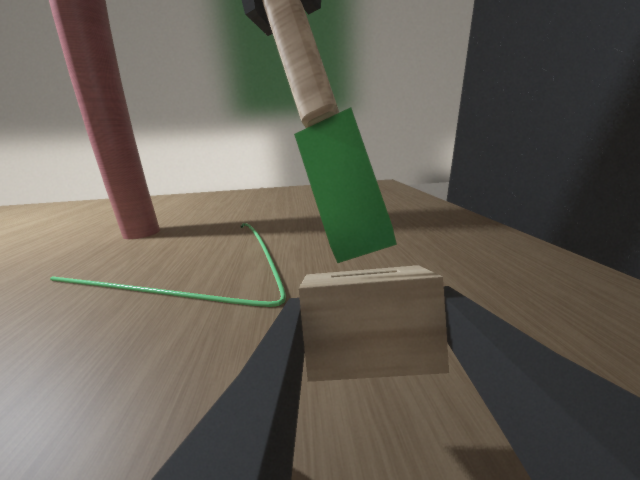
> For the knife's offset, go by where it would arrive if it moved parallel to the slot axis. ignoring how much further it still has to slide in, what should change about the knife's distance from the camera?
make it farther

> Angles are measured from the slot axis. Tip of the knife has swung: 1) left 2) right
2

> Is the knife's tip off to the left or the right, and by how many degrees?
The right, 14°

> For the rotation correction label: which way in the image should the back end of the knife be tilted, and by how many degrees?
Right, 14°

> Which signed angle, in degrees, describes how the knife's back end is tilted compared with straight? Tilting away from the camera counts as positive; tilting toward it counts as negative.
+7°

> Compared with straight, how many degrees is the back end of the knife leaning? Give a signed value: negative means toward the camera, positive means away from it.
+7°

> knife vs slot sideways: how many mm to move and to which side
1.4 mm, left
